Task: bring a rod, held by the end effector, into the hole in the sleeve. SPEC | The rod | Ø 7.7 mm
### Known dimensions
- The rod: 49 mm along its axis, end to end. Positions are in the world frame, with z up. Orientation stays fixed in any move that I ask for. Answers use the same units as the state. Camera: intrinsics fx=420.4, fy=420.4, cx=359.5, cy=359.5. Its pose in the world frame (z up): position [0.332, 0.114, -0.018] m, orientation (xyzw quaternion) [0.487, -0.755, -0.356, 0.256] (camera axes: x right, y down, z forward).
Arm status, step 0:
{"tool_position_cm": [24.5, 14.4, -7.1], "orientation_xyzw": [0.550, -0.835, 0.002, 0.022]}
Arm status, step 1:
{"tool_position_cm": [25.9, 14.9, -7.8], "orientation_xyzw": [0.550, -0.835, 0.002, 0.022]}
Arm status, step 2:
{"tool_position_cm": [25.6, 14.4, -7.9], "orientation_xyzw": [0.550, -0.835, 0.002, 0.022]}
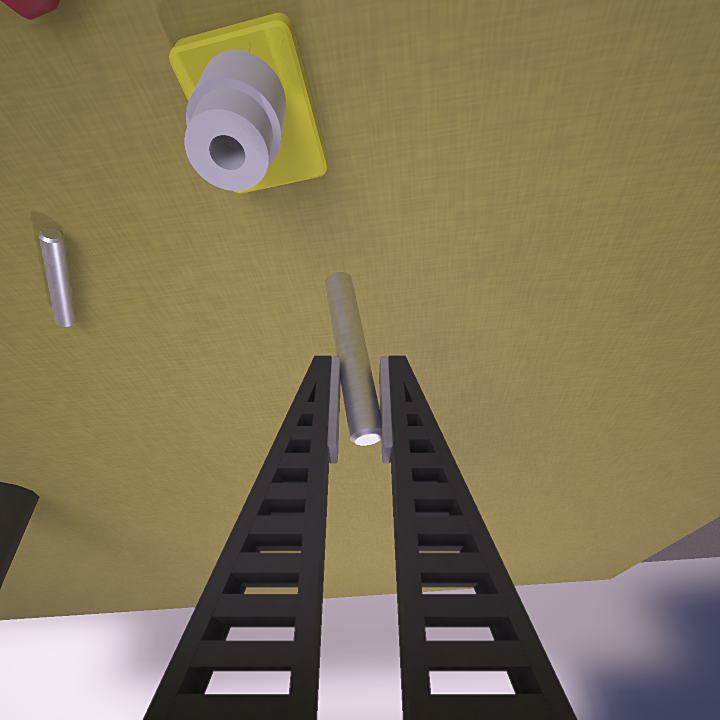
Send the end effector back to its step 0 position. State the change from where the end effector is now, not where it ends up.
[-1.1, 0.0, 0.8]
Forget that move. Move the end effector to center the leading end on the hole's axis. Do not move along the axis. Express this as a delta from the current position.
[3.9, 0.9, 0.0]
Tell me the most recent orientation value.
[0.550, -0.835, 0.002, 0.022]
